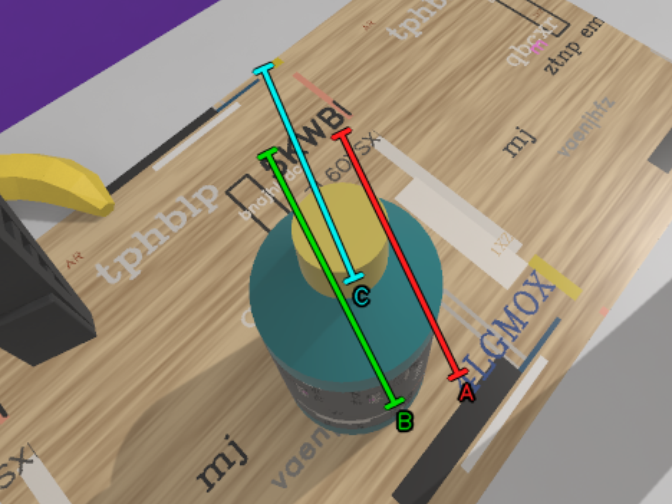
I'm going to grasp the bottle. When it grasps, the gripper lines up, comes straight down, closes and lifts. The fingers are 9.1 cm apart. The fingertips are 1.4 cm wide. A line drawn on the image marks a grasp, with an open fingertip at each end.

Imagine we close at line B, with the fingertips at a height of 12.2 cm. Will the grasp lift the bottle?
Yes.
